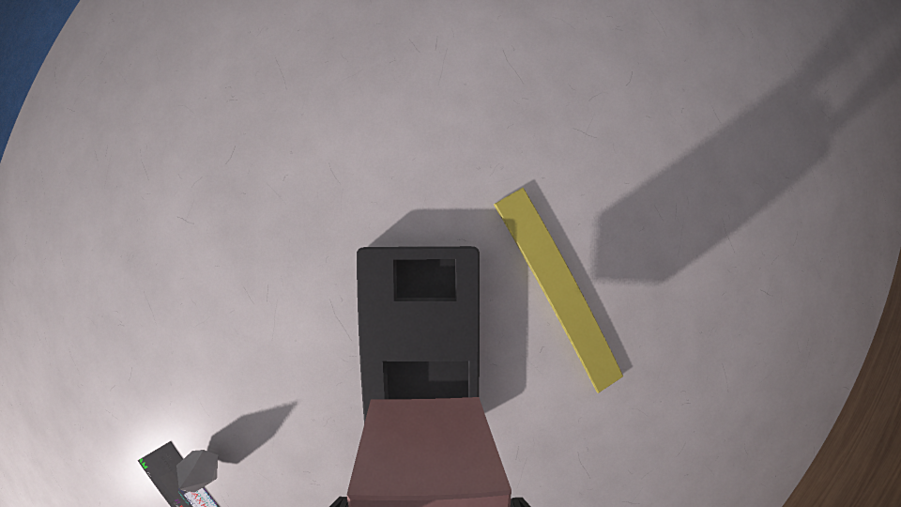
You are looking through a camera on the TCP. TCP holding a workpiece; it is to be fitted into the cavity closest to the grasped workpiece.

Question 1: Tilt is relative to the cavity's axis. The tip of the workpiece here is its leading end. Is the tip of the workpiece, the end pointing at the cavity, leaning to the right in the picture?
No
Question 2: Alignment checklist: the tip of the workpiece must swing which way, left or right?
right
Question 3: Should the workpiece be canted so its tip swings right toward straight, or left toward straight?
Right
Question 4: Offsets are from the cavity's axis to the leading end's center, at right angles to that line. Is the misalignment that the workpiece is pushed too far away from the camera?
Yes
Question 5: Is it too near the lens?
No
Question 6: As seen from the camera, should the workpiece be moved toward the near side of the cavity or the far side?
near
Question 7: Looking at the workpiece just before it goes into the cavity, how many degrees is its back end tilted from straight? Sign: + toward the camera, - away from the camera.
-3°
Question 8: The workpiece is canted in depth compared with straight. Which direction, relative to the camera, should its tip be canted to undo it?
Away from the camera
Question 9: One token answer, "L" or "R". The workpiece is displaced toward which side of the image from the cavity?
R
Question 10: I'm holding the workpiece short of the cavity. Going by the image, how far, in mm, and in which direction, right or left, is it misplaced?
1.6 mm, right
